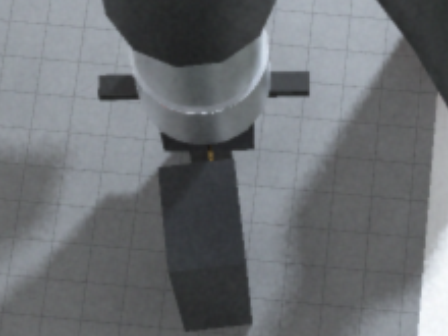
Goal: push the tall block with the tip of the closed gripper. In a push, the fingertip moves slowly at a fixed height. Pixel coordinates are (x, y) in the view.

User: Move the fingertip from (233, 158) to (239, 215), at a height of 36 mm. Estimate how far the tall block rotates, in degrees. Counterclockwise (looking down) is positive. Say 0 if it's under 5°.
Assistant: -6
